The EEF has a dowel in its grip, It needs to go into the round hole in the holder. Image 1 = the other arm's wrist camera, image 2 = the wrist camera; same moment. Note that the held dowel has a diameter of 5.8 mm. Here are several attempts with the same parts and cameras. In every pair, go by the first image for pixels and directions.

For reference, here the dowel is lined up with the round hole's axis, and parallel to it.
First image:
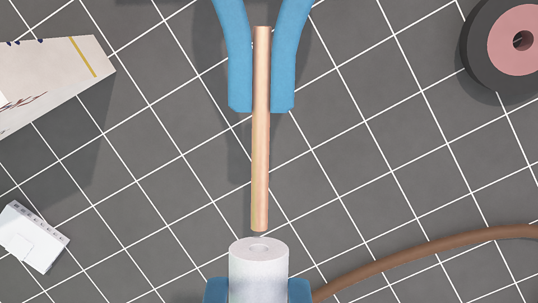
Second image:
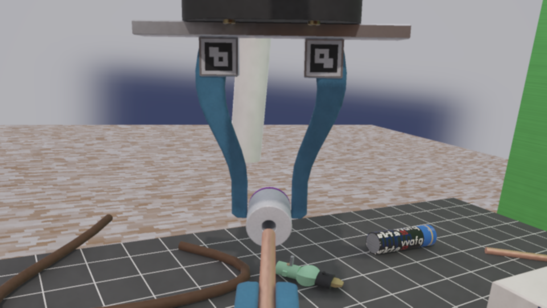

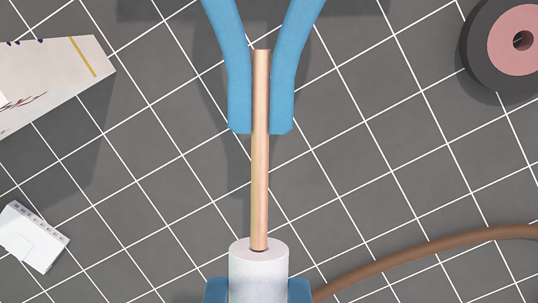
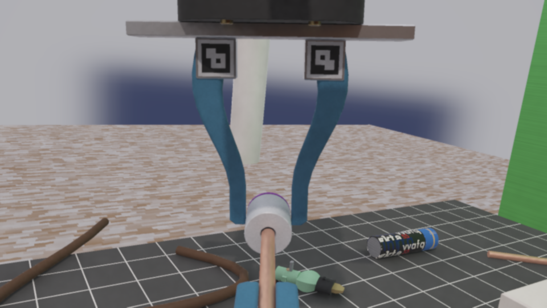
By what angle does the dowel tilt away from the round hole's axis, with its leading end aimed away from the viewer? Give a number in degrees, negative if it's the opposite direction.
0

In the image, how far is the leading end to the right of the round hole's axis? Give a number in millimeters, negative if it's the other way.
0
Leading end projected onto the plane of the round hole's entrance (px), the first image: (258, 248)
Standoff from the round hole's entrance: 0 mm

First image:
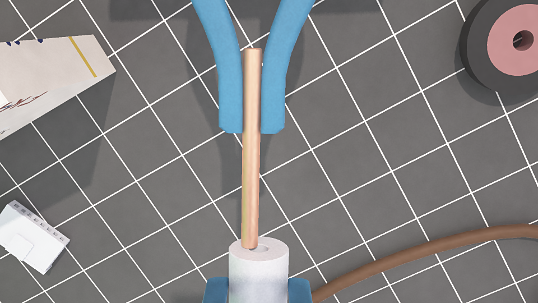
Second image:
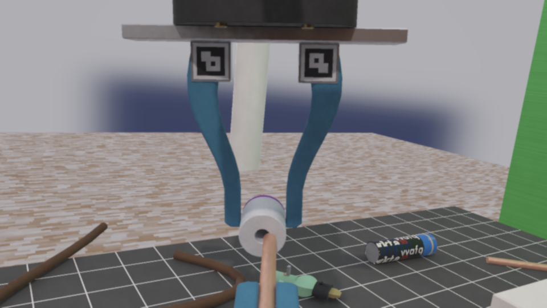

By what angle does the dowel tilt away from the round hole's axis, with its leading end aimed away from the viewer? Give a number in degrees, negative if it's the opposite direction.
2

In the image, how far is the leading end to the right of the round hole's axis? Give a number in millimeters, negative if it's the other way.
-3
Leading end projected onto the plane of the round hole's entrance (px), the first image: (249, 246)
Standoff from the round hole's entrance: 0 mm

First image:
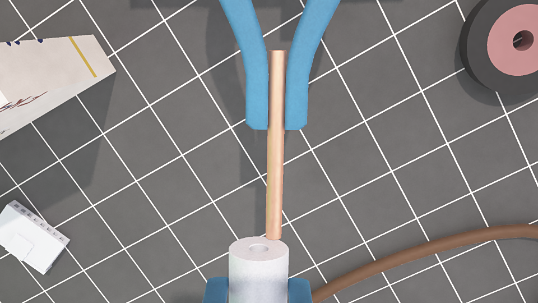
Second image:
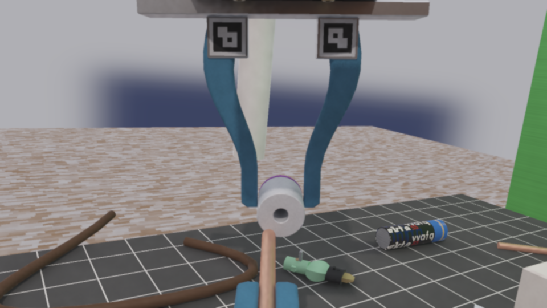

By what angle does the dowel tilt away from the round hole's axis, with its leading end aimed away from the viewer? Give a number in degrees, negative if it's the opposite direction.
0

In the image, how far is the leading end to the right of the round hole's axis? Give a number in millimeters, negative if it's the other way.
5
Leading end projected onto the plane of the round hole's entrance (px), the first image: (273, 237)
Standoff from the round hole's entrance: 0 mm

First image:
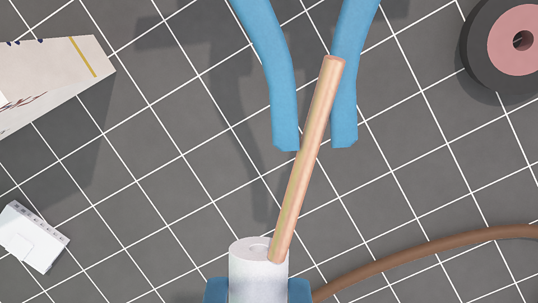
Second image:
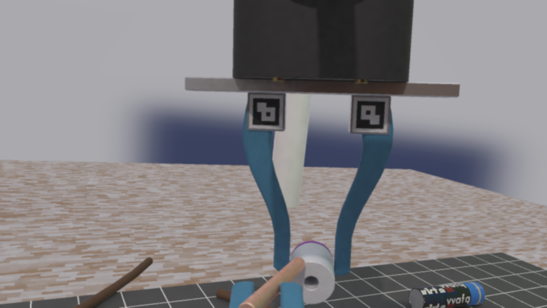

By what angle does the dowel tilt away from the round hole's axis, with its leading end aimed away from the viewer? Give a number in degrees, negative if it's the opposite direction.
12

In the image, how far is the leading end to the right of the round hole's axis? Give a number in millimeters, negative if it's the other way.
6
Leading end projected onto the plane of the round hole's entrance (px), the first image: (276, 260)
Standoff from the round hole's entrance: 1 mm
